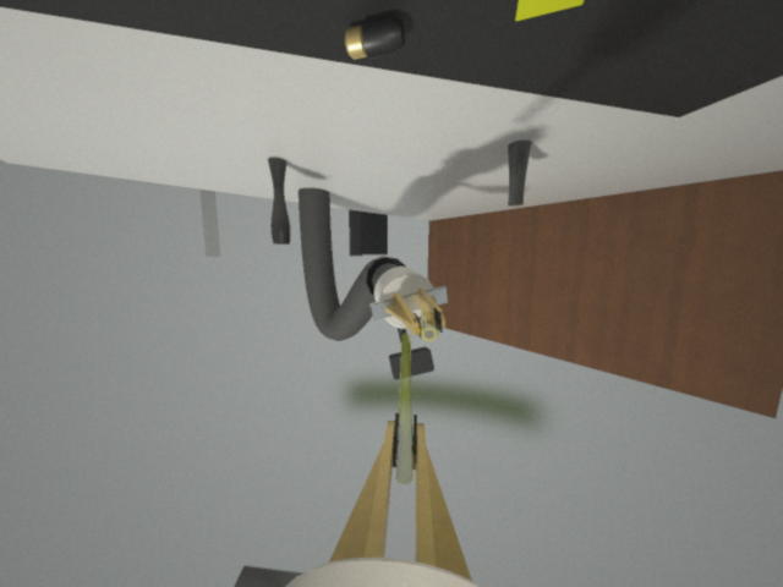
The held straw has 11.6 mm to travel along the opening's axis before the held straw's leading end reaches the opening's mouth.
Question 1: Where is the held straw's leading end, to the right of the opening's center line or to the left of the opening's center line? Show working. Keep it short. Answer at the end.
Tip at (406, 337), opening at (429, 334)
Gap along the axis ≈ 11.6 mm
Pushed straight in, it lands at (406, 330)
Its miss has a component of 22.6 px to the left
Scale that way ≈ 1.08 px/mm
Offset = 22.6 / 1.08 = 20.9 mm
Final answer: left
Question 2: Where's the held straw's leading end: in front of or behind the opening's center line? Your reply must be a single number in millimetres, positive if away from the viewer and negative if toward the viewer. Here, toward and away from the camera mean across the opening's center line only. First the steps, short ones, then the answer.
Tip at (406, 337), opening at (429, 334)
Gap along the axis ≈ 11.6 mm
Pushed straight in, it lands at (406, 330)
Its miss has a component of 3.9 px toward the viewer
Scale that way ≈ 0.96 px/mm
Offset = 3.9 / 0.96 = 4.1 mm
Final answer: -4.1
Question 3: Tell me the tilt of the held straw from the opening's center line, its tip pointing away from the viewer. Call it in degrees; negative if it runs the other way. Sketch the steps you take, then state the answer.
Tip at (406, 337)
50 mm back along its center line: (405, 374)
If it were straight, that would be at (404, 371)
The difference has a component of 2.9 px away from the viewer
At about 1.19 px/mm, that's 2.9 / 1.19 = 2.4 mm
Its back end leans asin(2.4 / 50) = 3° that way, so its tip points toward the viewer
Final answer: -3
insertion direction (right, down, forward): [0.08, -0.33, 0.94]
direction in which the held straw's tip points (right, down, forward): [0.06, -0.38, 0.92]
